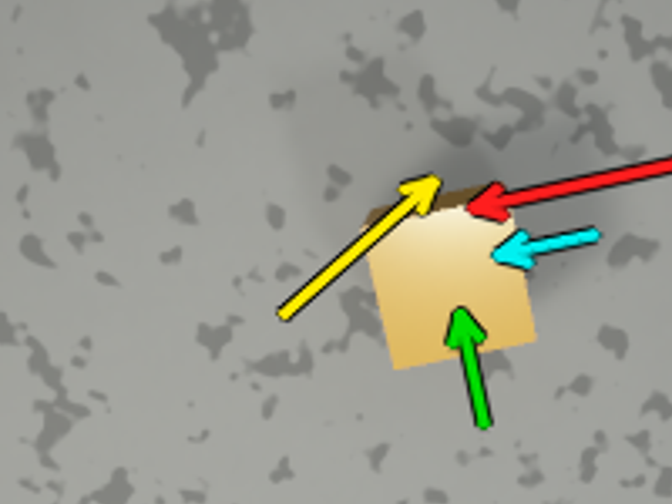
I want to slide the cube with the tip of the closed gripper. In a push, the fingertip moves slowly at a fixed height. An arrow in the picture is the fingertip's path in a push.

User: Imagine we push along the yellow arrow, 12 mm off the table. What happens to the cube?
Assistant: It slides, and turns clockwise by about 50° (seen from above).
